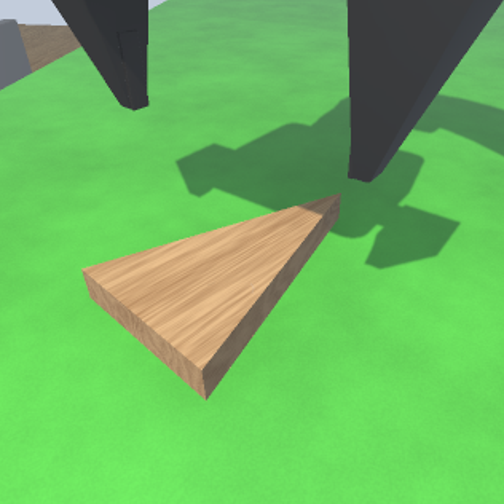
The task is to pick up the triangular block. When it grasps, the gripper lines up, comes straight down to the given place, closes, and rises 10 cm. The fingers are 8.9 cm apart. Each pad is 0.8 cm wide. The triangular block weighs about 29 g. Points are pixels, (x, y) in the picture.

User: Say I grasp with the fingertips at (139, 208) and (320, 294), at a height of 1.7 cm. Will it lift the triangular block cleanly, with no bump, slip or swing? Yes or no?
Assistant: No
